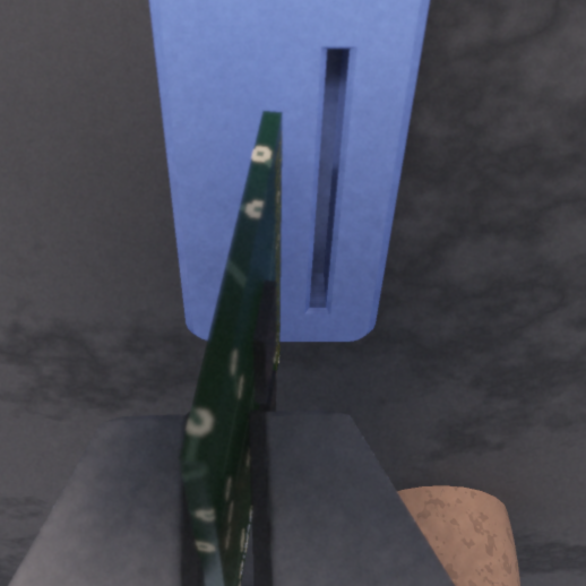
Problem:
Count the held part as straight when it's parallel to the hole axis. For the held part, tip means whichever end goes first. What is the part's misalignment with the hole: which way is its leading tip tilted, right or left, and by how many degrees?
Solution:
Right, 9 degrees
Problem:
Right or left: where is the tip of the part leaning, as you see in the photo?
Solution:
right
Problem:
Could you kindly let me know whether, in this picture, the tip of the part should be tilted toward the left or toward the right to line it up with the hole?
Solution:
The tip should be tilted toward the left.
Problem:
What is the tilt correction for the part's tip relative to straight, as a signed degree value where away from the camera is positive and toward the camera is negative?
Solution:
+2°
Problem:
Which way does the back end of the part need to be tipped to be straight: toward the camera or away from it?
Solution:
The back end needs to be tipped toward the camera.
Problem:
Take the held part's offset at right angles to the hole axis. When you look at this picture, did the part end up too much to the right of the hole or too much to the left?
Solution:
left
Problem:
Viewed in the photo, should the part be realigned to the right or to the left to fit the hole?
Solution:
Right
